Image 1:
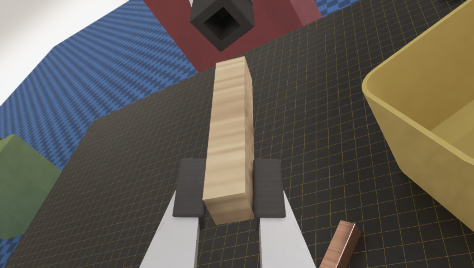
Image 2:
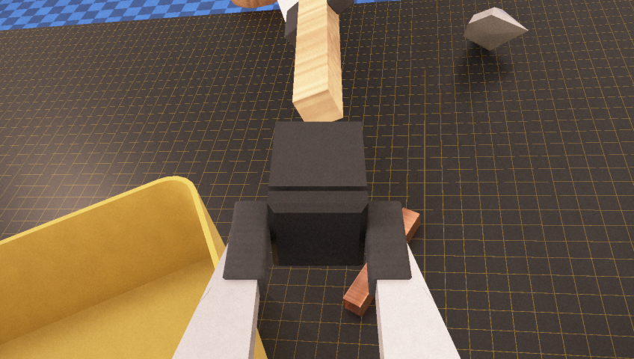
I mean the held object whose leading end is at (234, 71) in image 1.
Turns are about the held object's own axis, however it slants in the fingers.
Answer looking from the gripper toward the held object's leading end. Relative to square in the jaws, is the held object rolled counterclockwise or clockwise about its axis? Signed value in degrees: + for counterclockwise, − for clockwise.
17
